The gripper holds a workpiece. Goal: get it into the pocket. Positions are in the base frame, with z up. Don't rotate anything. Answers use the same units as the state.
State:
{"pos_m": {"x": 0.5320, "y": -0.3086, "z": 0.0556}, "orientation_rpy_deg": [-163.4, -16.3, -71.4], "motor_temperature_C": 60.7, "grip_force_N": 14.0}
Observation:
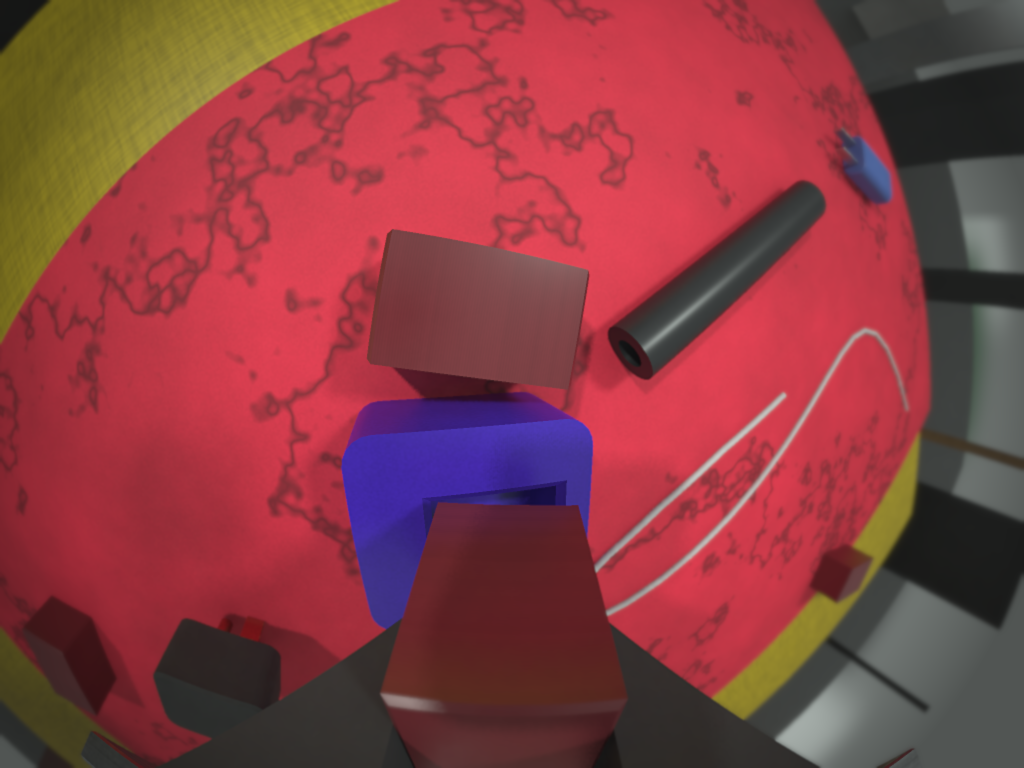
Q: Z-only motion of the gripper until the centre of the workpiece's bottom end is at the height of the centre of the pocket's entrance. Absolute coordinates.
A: {"x": 0.5320, "y": -0.3086, "z": 0.0492}
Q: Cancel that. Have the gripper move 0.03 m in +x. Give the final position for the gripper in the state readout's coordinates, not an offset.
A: {"x": 0.5620, "y": -0.3086, "z": 0.0556}
